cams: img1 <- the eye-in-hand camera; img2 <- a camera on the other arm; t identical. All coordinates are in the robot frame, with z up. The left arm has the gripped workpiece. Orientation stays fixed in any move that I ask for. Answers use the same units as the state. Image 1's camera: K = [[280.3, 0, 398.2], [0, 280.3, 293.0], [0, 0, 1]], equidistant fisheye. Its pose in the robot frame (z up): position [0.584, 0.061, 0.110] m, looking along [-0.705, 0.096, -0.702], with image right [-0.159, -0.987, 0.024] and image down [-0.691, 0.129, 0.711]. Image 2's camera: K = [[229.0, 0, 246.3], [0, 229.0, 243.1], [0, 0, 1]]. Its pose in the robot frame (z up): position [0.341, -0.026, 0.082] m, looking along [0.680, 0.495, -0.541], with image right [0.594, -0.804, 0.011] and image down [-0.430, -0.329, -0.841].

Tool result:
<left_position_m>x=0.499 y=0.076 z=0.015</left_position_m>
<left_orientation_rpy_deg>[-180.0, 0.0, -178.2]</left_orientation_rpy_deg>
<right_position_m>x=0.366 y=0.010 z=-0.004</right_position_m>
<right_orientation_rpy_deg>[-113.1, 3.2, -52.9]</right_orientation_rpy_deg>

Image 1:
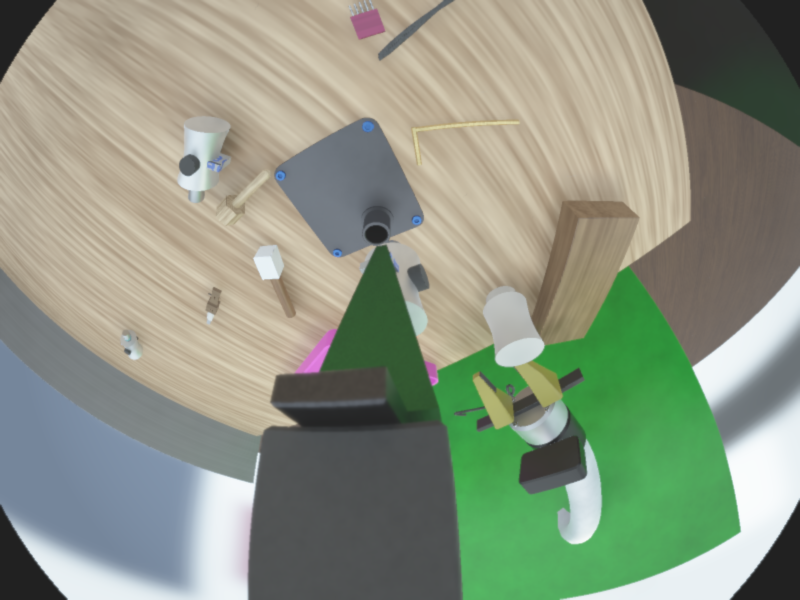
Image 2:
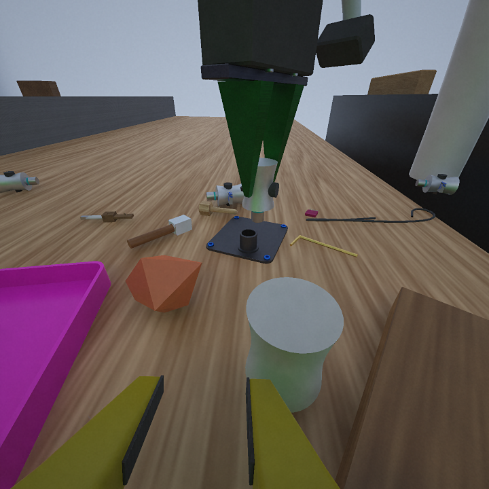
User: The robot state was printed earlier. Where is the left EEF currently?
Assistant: x=0.499 y=0.076 z=0.015
